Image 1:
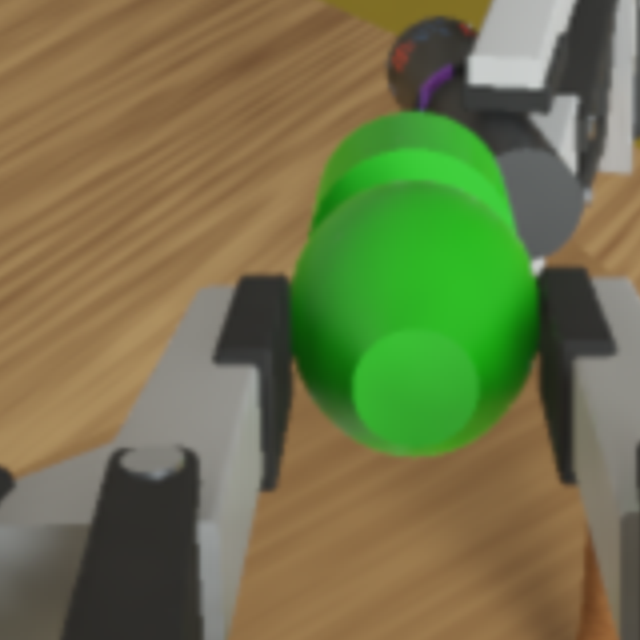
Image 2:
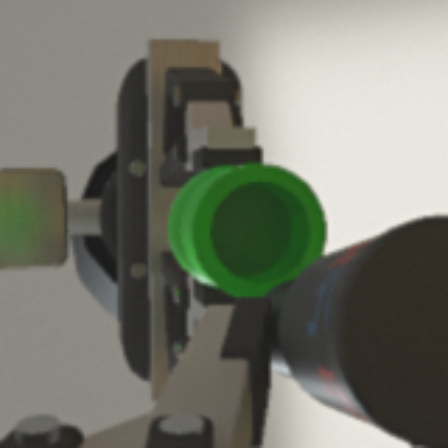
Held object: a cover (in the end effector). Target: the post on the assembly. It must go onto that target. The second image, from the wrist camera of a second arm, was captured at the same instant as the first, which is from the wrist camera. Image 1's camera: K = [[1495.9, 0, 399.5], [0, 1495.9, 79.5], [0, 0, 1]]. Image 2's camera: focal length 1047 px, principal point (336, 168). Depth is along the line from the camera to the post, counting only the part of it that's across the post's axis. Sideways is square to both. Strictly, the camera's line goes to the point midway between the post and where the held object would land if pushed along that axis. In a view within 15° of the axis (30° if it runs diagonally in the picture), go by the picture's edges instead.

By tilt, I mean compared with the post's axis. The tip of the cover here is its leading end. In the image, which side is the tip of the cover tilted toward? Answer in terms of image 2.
Right
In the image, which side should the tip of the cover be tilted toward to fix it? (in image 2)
Left
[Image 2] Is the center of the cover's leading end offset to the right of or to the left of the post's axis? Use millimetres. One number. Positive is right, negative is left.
-6.0
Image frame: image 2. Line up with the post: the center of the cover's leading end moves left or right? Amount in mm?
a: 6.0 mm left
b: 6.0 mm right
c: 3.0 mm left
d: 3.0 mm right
b
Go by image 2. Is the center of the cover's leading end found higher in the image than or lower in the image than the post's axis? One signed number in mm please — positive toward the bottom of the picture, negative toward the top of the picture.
-17.6
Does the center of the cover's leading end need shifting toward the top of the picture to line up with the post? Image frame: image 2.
No
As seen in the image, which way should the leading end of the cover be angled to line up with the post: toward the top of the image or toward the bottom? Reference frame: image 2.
top
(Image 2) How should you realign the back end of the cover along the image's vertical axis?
Tilt it down
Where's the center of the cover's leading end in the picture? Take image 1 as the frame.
(411, 203)
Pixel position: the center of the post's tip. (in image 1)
(524, 206)
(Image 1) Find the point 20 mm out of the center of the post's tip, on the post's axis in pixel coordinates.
(554, 254)
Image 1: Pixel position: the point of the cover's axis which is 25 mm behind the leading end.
(412, 260)
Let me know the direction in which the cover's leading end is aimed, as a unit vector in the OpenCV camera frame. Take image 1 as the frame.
[0.00, -0.19, 0.98]
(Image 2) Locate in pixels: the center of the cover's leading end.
(261, 231)
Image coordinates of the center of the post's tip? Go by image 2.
(301, 328)
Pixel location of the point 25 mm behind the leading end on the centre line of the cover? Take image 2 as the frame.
(241, 228)
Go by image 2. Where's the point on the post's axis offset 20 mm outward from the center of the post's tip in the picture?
(285, 328)
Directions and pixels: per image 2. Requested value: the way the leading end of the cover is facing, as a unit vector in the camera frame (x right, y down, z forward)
[0.23, -0.03, -0.97]
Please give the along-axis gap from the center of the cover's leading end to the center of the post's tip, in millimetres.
11.4
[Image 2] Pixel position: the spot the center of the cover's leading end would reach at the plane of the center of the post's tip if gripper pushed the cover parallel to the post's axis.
(268, 226)
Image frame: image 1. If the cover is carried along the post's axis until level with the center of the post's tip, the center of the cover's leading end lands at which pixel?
(401, 178)
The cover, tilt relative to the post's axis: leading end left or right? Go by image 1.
Right
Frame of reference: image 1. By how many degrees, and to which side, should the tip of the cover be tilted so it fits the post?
5° to the left
